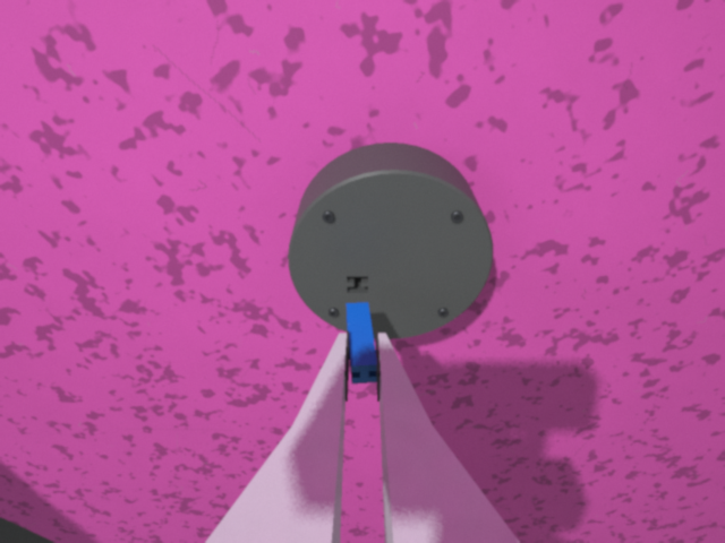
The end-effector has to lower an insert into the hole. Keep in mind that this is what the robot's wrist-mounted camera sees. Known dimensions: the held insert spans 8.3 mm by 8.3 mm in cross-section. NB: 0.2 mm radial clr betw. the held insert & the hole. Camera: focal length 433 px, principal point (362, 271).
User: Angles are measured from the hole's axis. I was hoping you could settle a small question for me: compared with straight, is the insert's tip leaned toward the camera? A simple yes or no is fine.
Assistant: No
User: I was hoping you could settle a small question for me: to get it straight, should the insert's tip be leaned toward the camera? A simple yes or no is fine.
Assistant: Yes
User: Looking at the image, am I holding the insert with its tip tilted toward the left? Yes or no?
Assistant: Yes
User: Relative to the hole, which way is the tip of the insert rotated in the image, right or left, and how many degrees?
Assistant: Left, 4.6 degrees
